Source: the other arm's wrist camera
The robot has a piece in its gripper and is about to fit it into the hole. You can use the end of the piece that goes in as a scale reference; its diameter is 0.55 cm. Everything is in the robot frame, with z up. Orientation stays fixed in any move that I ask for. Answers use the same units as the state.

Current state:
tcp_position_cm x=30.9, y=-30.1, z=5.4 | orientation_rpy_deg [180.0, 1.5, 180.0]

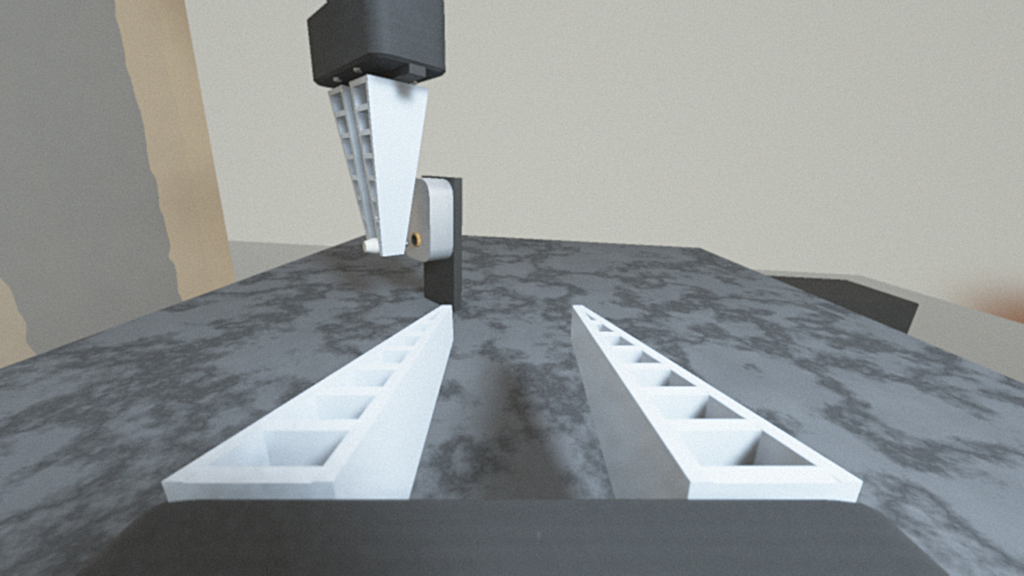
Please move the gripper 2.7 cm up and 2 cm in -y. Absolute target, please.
x=30.9, y=-32.1, z=8.1
